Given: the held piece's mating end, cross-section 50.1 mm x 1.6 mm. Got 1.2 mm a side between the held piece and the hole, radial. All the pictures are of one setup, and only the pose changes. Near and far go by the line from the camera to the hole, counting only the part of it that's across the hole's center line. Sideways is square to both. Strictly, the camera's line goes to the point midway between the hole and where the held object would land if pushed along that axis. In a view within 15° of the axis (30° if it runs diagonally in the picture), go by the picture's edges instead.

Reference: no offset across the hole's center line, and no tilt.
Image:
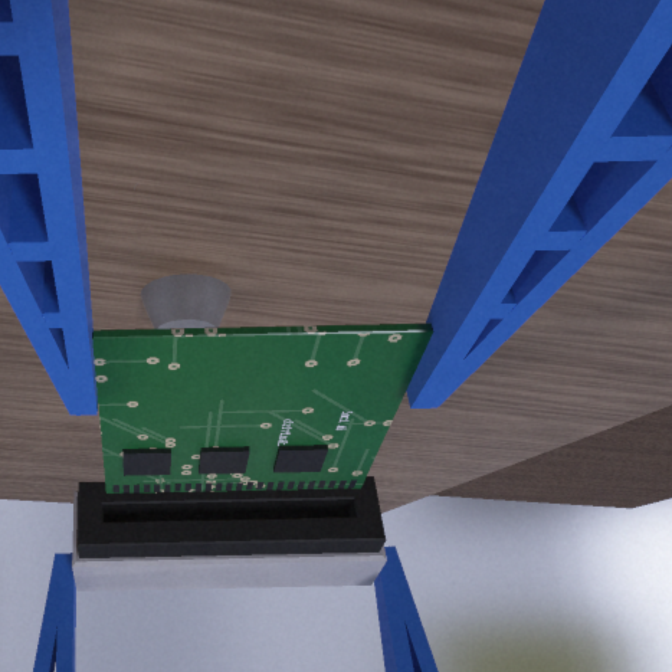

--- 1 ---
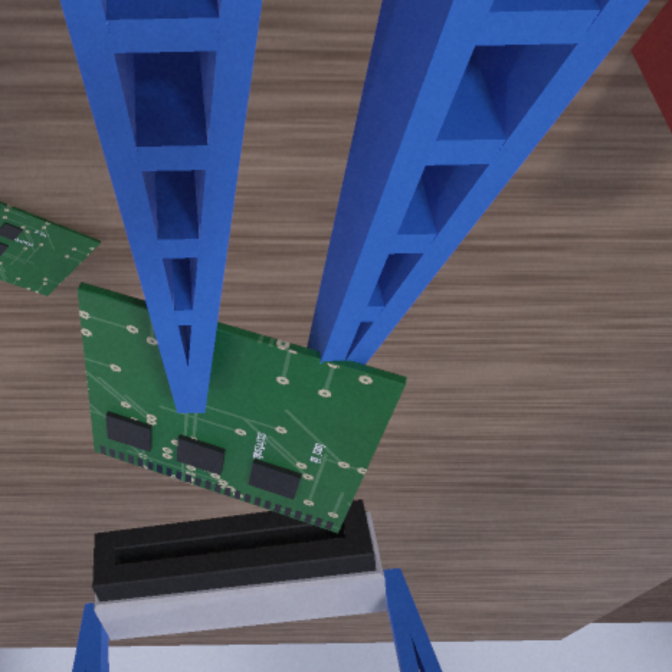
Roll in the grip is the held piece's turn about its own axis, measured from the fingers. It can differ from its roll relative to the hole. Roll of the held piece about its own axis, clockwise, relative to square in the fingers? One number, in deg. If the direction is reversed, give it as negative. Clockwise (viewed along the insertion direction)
22
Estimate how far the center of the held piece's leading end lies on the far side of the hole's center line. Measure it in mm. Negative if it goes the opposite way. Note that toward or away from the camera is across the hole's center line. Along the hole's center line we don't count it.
-6.1
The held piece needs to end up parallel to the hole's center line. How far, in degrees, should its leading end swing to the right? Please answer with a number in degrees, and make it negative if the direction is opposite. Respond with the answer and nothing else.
10
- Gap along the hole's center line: 30.1 mm

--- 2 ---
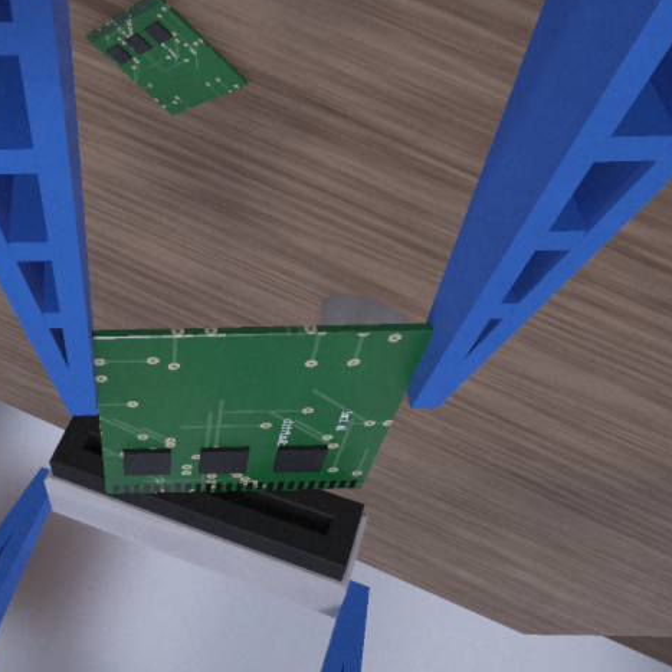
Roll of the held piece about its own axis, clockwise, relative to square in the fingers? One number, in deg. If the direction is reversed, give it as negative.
0
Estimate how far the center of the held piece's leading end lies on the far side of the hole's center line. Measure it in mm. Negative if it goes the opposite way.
-2.4
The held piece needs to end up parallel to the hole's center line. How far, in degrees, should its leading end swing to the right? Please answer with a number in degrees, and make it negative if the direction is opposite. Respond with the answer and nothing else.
2
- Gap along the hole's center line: 3.2 mm

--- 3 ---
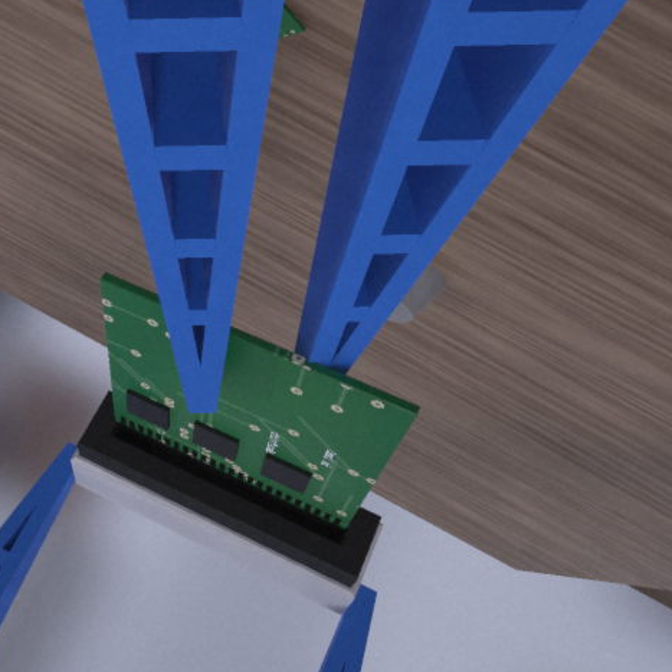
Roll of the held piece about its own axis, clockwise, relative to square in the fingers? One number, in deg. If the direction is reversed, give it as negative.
28
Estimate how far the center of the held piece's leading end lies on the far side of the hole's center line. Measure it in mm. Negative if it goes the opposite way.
-0.7
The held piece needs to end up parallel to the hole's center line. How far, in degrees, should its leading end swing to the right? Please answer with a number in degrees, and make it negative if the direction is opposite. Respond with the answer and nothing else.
0
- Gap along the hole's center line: 7.4 mm

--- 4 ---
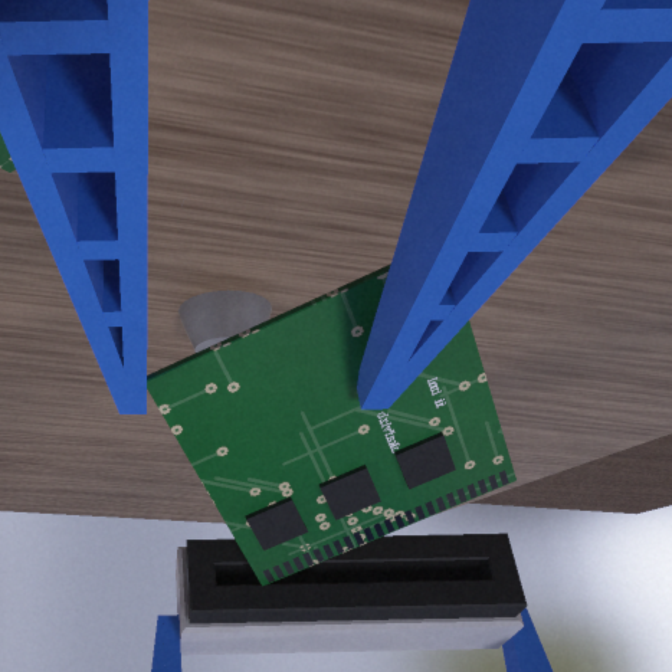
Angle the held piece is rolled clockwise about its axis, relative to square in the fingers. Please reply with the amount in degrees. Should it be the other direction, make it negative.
-7
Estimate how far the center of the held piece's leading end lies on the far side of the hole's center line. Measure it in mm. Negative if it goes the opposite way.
6.4
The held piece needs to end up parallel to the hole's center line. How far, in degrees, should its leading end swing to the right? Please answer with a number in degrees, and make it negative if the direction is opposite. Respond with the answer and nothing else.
-31
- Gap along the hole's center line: 8.7 mm

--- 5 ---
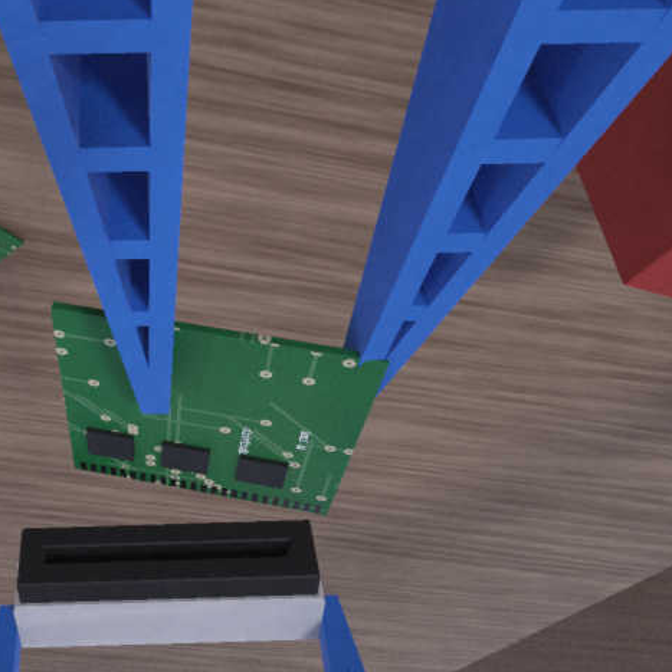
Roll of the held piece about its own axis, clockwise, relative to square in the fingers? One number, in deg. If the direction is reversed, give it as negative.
13
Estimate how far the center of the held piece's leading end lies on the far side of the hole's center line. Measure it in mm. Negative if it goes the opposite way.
1.2
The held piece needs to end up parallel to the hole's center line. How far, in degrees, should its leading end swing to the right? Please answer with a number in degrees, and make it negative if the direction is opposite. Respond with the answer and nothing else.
2
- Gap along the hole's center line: 20.3 mm

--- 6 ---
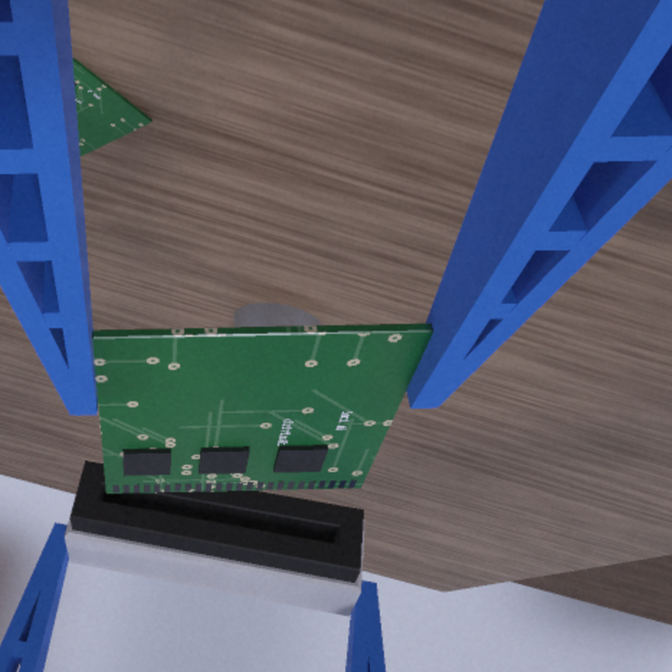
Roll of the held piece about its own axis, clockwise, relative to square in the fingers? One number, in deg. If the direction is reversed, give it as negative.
0
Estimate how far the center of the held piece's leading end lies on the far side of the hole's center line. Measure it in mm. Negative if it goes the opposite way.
-3.6
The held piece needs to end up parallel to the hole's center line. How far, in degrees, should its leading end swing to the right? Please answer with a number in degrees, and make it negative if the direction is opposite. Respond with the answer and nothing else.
1
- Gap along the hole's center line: 20.2 mm

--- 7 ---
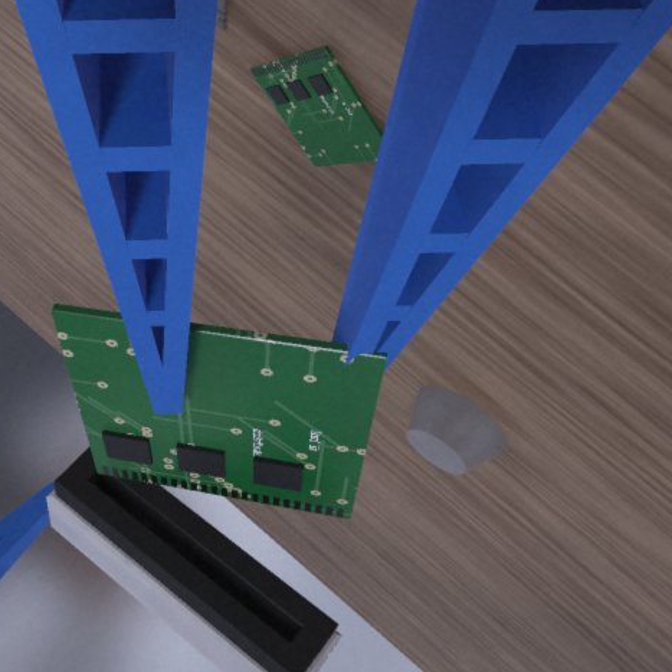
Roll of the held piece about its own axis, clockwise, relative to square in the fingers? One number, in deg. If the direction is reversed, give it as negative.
15
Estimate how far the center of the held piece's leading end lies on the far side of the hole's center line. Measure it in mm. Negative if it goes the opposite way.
7.6
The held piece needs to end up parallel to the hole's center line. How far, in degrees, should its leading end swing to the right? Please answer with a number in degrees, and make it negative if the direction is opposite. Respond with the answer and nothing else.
-6
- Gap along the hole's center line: 12.2 mm
